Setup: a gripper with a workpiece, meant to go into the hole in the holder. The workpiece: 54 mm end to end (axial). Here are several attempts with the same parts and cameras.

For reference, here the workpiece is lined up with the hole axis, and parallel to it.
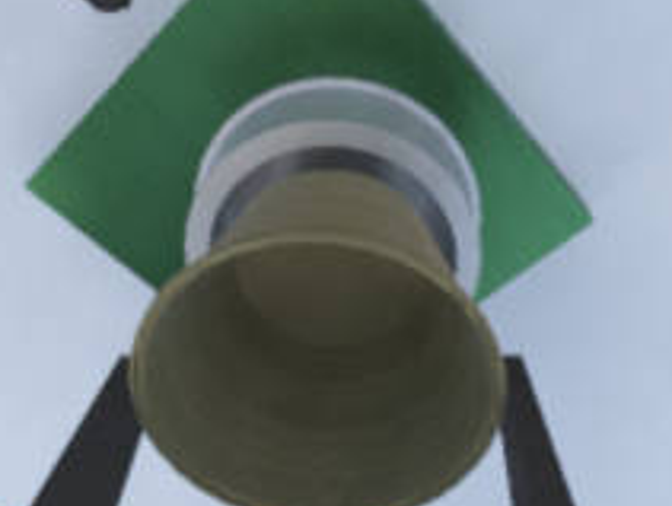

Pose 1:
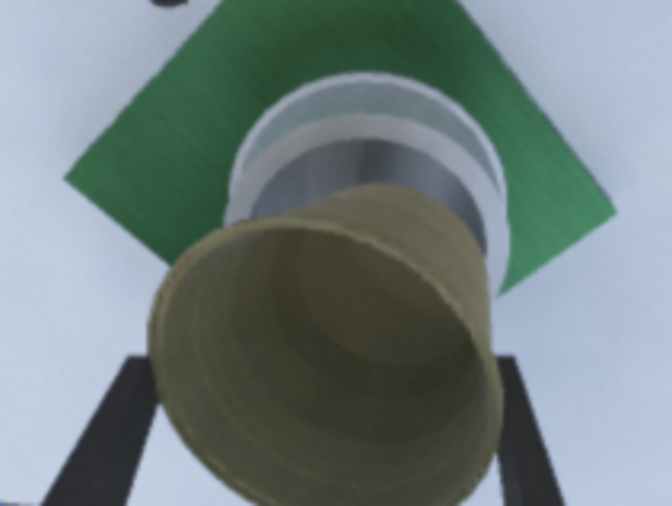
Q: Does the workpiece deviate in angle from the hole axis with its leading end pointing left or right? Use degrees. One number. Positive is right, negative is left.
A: 16

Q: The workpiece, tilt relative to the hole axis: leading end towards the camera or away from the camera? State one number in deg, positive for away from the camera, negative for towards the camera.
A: 5

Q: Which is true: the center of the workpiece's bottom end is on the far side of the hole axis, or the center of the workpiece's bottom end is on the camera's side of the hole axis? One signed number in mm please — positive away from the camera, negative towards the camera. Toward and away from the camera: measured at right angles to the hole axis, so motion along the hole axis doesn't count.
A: 2.7
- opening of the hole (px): (366, 255)
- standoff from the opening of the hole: 8.4 mm

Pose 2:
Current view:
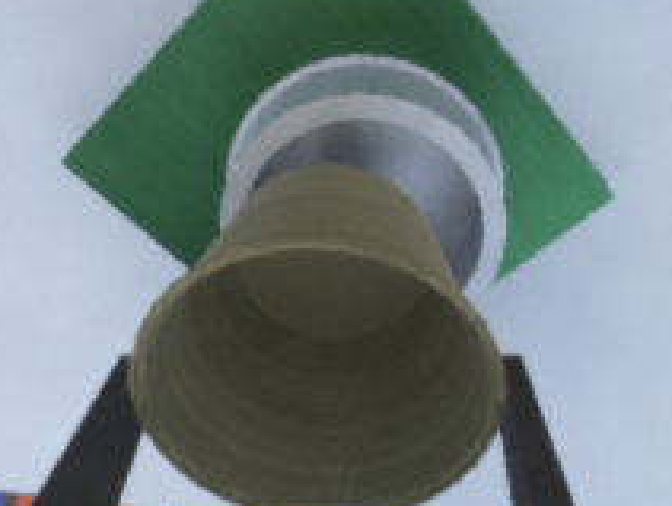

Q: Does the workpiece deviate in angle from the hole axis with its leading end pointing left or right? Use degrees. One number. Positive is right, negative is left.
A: 0

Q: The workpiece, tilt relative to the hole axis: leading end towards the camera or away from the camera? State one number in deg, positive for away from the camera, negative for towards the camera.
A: -3

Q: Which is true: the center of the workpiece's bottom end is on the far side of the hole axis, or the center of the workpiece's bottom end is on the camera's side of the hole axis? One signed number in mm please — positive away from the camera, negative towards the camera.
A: 1.4
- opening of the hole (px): (363, 238)
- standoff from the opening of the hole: 10.1 mm

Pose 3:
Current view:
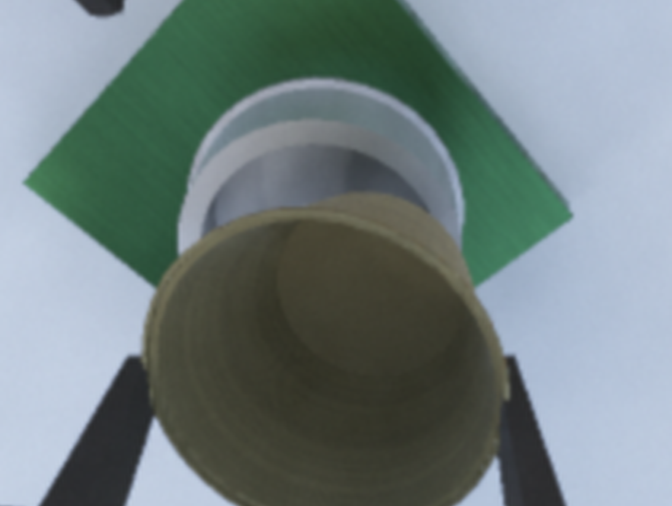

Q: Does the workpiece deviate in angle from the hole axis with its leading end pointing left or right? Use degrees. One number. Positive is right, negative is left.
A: 11

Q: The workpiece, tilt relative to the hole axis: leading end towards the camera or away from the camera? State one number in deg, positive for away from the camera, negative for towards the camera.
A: 8

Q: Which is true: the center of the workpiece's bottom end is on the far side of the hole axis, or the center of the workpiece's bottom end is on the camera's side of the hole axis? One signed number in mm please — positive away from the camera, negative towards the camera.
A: 2.7
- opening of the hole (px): (320, 259)
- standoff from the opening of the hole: 8.9 mm
